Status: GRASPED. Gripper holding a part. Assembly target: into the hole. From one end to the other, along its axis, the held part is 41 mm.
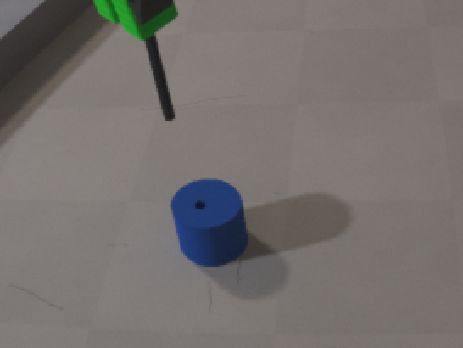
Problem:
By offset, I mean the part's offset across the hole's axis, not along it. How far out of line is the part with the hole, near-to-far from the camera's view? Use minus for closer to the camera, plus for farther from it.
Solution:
-2 mm
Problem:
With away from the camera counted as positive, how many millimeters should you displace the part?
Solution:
2 mm
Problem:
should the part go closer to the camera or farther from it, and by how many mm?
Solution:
farther from the camera, 2 mm
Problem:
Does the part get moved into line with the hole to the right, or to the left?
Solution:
right
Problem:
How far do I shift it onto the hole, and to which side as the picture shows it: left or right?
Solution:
3 mm to the right
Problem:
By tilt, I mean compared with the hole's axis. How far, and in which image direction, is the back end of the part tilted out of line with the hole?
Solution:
2° to the left
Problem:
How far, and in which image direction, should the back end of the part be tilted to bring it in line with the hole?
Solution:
2° to the right
